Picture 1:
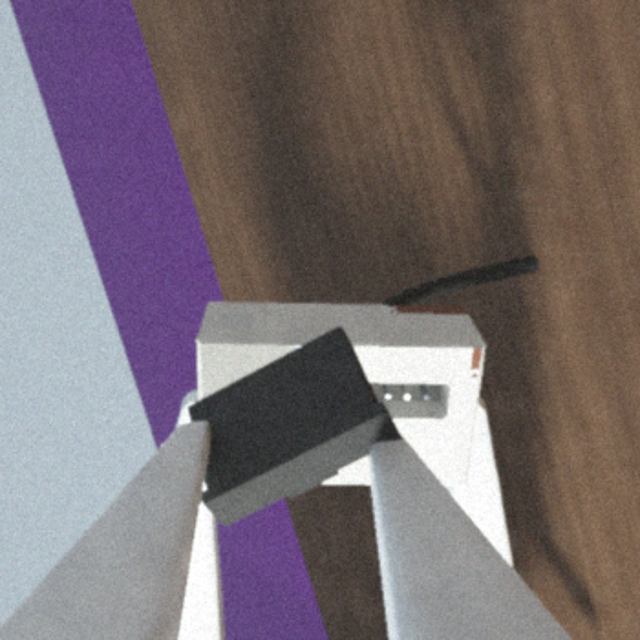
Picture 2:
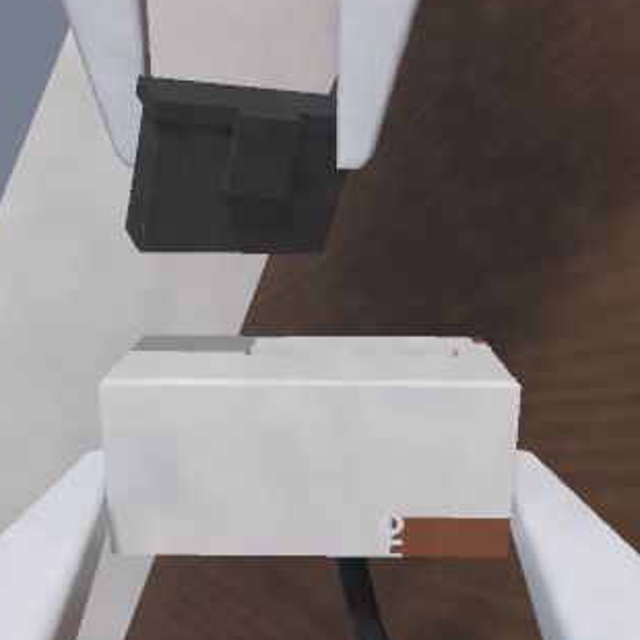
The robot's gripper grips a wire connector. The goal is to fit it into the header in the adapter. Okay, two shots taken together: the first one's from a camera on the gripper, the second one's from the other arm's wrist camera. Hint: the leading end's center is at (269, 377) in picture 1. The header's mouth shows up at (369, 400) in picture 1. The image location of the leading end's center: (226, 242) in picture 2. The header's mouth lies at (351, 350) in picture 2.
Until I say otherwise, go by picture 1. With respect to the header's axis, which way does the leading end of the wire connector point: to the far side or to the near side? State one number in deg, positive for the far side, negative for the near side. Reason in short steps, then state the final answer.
If it were straight, the wire connector would be seen about 22° from end-on
It's seen about 45° from end-on
Its rear end leans 45 - 22 = 23° to the far side, so its leading end points to the near side
Answer: -23
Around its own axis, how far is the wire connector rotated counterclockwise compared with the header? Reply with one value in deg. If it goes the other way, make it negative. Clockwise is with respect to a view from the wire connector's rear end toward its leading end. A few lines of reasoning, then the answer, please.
Across its leading end, its midline runs from (194, 417) to (347, 336)
Matched to the header, that would run from (183, 388) to (353, 367)
So it's rolled about 29° counterclockwise
Answer: 29
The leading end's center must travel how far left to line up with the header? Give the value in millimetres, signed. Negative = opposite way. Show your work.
Leading end at (269, 377), header at (369, 400)
Gap along the axis ≈ 11.4 mm
Pushed straight in, it lands at (272, 349)
Its miss has a component of 93.3 px left
Scale that way ≈ 6.63 px/mm
Offset = 93.3 / 6.63 = 14.1 mm
Answer: -14.1
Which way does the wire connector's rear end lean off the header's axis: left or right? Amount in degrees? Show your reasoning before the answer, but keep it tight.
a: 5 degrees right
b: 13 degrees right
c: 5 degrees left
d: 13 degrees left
Leading end at (269, 377)
10 mm back along its center line: (287, 429)
If it were straight, that would be at (267, 406)
The difference has a component of 17.3 px right
At about 7.78 px/mm, that's 17.3 / 7.78 = 2.2 mm
Its rear end leans asin(2.2 / 10) = 13° that way, so its leading end points left
Answer: b
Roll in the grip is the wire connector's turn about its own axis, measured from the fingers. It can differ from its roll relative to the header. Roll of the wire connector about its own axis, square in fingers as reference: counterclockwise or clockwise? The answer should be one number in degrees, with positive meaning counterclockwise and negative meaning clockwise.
26
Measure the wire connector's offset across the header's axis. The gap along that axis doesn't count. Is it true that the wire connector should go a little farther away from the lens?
Yes
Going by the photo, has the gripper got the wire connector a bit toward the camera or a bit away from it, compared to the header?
A bit toward the camera, 9.4 mm.
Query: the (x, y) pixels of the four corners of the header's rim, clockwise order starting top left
(289, 380), (451, 383), (447, 419), (289, 416)
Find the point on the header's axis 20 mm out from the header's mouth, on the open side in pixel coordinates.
(380, 460)
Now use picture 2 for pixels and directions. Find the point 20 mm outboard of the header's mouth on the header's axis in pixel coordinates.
(355, 168)
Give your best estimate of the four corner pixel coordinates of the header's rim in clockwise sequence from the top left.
(248, 345), (454, 346), (460, 356), (244, 355)
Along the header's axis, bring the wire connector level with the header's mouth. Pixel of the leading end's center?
(229, 336)
